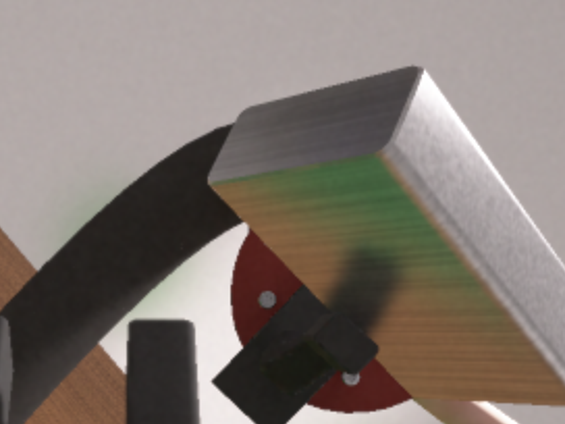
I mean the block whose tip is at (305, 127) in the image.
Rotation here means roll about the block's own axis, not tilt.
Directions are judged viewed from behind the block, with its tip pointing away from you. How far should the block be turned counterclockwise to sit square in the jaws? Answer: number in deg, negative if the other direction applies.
30
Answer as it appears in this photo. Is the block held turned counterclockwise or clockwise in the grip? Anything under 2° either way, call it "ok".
counterclockwise
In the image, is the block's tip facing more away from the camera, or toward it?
toward
